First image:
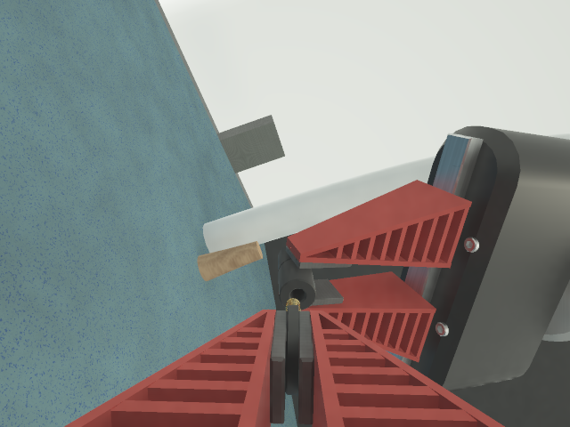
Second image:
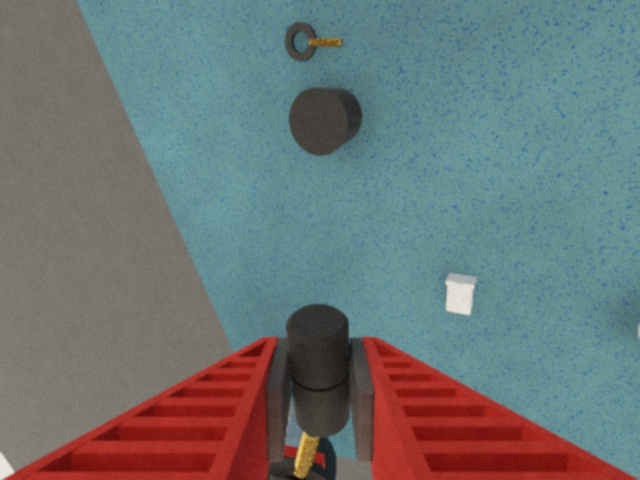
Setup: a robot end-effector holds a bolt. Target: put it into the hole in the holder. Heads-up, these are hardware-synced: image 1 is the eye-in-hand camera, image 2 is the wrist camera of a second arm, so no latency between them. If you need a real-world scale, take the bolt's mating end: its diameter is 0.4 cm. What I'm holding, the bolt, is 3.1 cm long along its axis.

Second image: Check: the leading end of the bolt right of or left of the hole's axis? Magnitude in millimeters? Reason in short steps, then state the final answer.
Leading end at [312, 430], hole at [322, 413]
Gap along the axis ≈ 8.0 mm
Pushed straight in, it lands at [310, 404]
Its miss has a component of 11.2 px left
Scale that way ≈ 4.85 px/mm
Offset = 11.2 / 4.85 = 2.3 mm
=> Left, 2.3 mm

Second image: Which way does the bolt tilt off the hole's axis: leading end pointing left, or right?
Right

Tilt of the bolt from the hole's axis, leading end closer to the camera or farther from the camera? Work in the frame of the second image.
Closer
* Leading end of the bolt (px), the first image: [292, 304]
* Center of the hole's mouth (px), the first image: [297, 295]
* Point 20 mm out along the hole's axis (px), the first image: [303, 343]
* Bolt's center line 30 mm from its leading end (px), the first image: [292, 370]
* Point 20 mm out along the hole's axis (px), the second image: [325, 474]
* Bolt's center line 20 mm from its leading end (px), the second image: [299, 477]
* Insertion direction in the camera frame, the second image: [-0.04, -0.89, -0.46]
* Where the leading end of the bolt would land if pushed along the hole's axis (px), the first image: [291, 288]

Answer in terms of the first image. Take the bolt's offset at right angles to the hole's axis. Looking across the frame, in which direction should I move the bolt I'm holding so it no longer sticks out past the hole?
To the right.

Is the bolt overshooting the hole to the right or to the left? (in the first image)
left

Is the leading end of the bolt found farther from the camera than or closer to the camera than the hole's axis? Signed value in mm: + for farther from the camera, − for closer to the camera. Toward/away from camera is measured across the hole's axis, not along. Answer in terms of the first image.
-2.9
